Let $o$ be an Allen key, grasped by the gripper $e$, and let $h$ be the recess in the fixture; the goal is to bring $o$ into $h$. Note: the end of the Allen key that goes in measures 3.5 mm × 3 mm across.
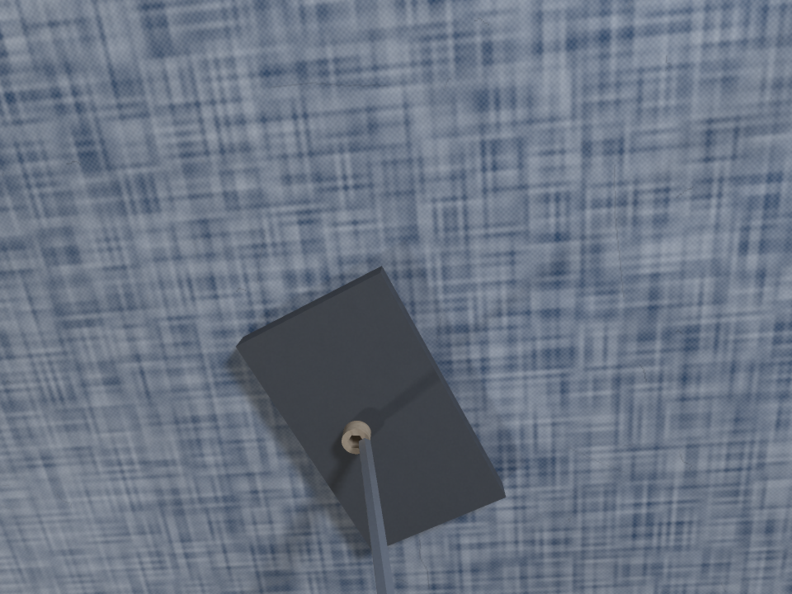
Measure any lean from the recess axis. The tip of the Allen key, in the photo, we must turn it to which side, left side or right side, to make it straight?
right
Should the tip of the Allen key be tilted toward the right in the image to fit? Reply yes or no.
yes
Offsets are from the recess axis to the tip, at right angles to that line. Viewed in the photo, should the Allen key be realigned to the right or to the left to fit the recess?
Left
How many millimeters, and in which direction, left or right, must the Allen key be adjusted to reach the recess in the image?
2 mm, left
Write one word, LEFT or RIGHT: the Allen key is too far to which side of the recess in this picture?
RIGHT
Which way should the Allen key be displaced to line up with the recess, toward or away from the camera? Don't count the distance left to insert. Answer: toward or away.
away
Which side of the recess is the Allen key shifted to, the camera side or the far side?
The camera side, 1 mm.
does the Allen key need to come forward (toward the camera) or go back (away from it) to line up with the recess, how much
back, 1 mm
